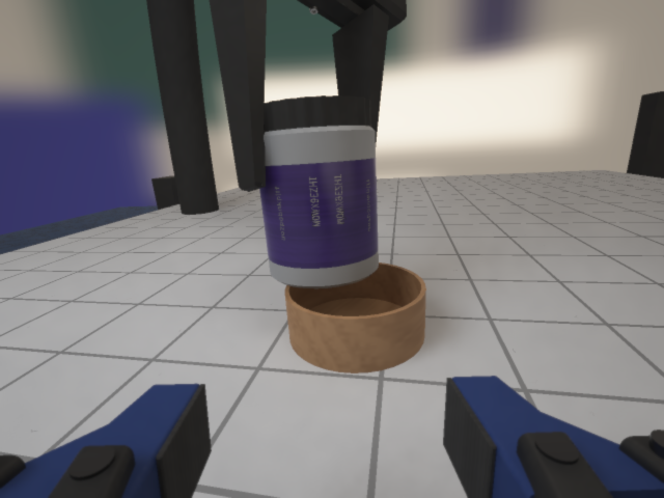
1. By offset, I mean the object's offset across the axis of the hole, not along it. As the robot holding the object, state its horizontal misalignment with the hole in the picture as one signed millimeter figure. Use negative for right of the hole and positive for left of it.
+15.5 mm
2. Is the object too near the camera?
No
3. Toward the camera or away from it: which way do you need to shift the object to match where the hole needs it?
Toward
